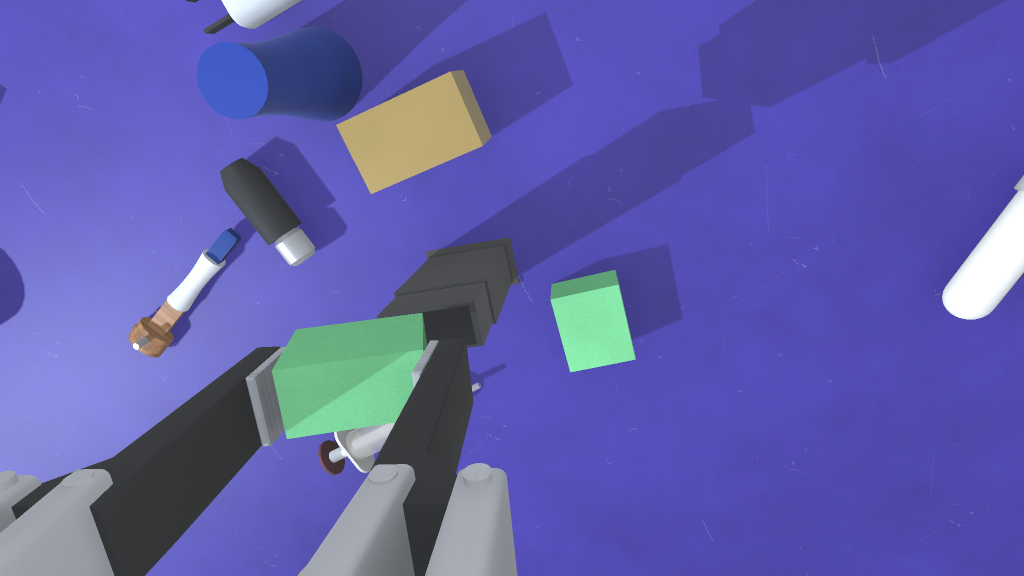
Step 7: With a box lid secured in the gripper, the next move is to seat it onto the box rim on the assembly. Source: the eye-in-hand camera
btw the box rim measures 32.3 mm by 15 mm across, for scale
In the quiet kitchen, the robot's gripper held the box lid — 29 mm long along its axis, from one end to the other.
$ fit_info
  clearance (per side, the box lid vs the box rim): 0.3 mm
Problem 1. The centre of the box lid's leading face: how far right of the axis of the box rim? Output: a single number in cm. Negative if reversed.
-1.46

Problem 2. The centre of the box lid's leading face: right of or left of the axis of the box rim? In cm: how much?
Left, 1.46 cm

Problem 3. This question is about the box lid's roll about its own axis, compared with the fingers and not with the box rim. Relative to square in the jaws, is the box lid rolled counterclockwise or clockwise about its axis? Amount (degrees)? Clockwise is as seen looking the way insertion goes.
0°

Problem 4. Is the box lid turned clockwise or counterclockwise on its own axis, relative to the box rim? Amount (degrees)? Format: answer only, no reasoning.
Clockwise, 6°

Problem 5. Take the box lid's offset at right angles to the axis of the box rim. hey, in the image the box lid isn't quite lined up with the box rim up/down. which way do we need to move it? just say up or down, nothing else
down

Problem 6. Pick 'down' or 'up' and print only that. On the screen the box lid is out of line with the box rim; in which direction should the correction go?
down

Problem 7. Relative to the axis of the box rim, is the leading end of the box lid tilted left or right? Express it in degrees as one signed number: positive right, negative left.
-15

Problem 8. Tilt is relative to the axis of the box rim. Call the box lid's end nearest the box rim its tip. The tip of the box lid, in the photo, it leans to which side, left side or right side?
left
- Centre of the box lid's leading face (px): (365, 350)
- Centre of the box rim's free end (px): (429, 331)
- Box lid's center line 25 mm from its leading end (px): (356, 387)
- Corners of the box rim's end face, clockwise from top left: (376, 316), (473, 301), (483, 345), (387, 359)
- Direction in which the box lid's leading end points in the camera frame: [-0.15, -0.26, 0.95]
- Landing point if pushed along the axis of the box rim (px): (385, 327)
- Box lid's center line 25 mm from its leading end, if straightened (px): (331, 388)
